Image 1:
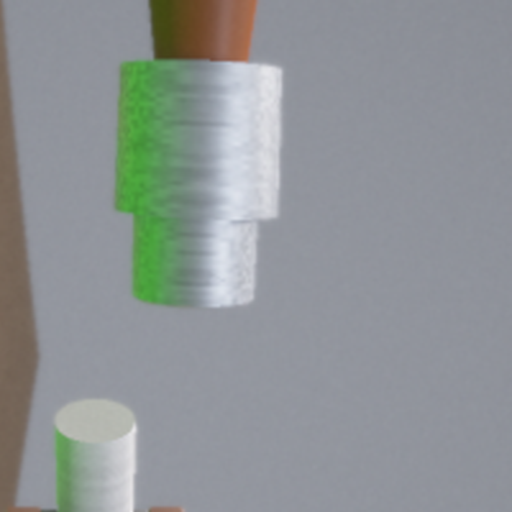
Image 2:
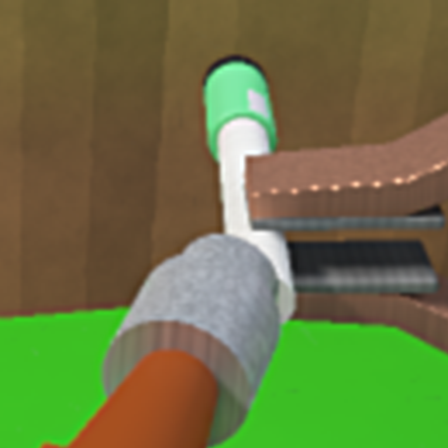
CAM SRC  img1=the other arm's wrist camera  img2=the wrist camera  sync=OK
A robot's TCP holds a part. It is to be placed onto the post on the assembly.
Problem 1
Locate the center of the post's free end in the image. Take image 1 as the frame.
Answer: (95, 420)

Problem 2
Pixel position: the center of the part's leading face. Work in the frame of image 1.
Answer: (192, 297)

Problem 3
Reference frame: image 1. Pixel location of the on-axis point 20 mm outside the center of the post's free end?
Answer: (96, 255)

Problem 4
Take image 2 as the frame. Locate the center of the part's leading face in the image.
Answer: (227, 280)

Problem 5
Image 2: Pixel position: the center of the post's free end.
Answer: (263, 303)

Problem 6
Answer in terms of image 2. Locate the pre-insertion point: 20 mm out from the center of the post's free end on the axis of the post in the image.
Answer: (272, 382)

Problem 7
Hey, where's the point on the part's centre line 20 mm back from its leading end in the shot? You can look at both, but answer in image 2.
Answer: (188, 361)

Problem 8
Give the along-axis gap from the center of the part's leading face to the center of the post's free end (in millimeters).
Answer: 12.6

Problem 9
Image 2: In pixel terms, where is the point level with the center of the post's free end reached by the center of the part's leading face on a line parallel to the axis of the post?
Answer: (224, 235)

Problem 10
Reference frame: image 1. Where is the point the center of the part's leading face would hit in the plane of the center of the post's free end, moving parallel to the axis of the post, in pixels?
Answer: (186, 394)

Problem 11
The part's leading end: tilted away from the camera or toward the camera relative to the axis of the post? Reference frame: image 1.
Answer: Toward

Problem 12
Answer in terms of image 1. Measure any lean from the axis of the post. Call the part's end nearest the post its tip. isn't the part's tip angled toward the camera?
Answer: yes

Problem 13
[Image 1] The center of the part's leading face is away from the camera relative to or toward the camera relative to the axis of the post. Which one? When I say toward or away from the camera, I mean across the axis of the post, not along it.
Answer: Away

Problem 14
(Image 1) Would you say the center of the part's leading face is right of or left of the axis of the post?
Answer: Right

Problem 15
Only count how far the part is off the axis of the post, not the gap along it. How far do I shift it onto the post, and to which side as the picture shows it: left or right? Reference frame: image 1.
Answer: 10.4 mm to the left
